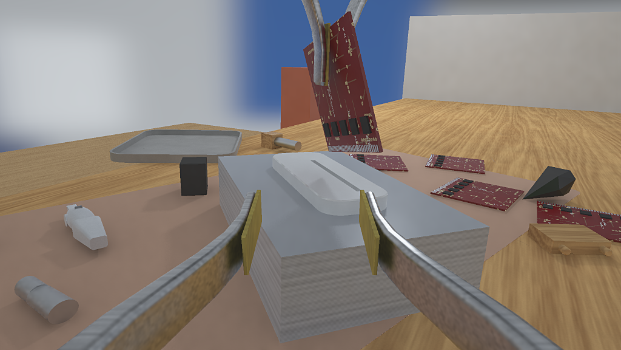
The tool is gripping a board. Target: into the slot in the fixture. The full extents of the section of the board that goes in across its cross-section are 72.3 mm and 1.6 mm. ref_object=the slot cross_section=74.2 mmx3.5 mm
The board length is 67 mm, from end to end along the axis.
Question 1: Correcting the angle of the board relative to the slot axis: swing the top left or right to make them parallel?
right
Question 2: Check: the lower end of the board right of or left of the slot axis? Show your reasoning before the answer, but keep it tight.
Leading end at (351, 151), slot at (332, 173)
Gap along the axis ≈ 19.9 mm
Pushed straight in, it lands at (349, 185)
Its miss has a component of 17.5 px right
Scale that way ≈ 1.63 px/mm
Offset = 17.5 / 1.63 = 10.7 mm
Answer: right
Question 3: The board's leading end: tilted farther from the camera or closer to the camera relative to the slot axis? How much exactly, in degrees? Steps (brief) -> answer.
If it were straight, the board would be seen about 78° from end-on
It's seen about 84° from end-on
Its top leans 84 - 78 = 6° farther from the camera, so its leading end points closer to the camera
Answer: 6° closer
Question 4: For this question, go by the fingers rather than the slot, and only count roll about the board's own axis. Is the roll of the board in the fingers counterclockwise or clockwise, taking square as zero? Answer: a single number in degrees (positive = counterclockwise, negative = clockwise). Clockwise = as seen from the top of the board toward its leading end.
-3
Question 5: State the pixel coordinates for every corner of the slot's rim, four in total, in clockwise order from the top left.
(310, 160), (314, 160), (362, 190), (356, 191)
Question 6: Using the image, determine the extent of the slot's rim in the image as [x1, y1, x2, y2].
[310, 160, 362, 191]
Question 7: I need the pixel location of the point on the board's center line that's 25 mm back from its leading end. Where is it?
(341, 108)
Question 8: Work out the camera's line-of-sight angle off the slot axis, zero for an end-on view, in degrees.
74
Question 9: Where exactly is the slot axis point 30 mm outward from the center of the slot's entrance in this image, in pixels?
(335, 127)
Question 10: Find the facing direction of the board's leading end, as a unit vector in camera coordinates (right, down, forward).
[0.25, 0.96, 0.14]
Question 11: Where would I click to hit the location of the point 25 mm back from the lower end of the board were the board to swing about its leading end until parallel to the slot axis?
(354, 107)
